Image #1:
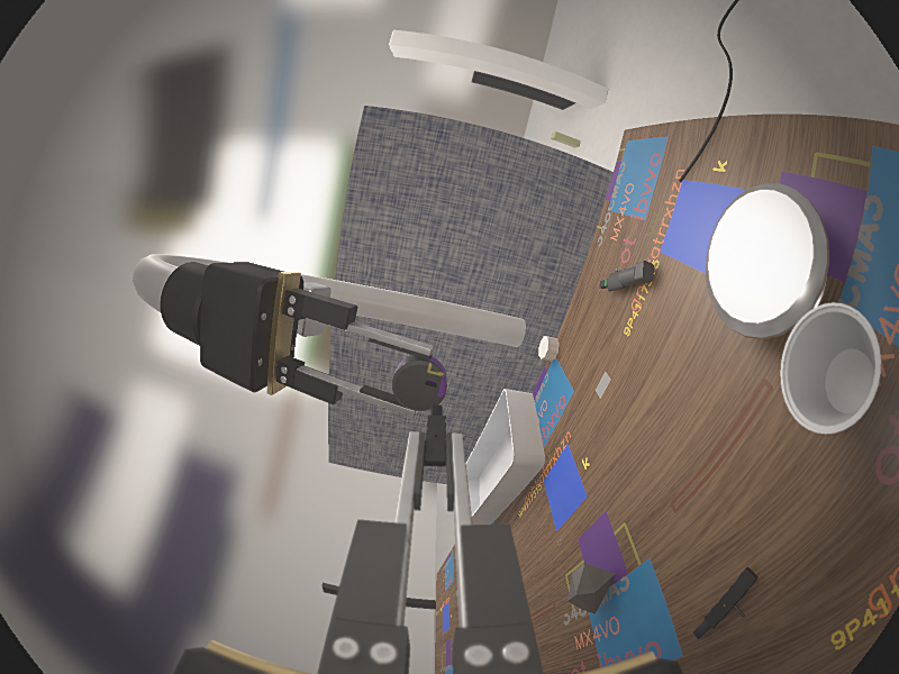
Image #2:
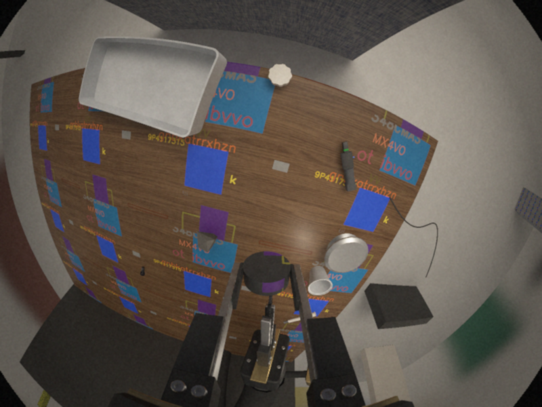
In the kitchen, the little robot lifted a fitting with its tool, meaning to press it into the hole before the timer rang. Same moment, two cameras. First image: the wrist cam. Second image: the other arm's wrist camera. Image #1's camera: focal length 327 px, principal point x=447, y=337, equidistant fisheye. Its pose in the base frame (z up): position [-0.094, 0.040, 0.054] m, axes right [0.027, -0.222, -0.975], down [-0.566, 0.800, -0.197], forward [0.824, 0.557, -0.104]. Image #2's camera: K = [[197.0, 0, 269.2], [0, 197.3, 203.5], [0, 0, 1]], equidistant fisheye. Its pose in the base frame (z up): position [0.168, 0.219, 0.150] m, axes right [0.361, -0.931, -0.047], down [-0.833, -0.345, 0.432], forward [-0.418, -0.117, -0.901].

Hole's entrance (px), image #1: x=431, y=383
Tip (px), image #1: x=437, y=406
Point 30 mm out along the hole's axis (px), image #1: x=429, y=405
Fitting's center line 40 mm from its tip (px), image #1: x=435, y=451
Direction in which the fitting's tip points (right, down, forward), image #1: [-0.01, -0.30, 0.96]
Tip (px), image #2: x=271, y=294
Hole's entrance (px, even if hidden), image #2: x=272, y=275
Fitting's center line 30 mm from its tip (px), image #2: x=269, y=312
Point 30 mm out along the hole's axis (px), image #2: x=271, y=297
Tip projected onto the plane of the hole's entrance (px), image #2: x=272, y=271
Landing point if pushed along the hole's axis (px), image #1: x=437, y=385

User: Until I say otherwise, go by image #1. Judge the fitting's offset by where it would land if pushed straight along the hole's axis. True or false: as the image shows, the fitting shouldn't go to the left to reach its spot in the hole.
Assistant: False

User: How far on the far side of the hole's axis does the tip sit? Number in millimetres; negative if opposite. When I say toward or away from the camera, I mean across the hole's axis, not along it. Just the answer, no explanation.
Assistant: 0.8

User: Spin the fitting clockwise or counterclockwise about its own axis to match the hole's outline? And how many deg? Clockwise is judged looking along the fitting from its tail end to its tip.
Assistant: Hard to tell from this view: somewhere between 30.0° clockwise and 2.0° clockwise. A closer look or another angle would help.

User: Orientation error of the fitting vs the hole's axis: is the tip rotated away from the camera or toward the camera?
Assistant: Toward

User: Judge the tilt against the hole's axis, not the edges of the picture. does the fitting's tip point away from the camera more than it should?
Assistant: no

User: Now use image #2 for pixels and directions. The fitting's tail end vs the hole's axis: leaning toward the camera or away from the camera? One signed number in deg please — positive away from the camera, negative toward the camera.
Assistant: 0.1
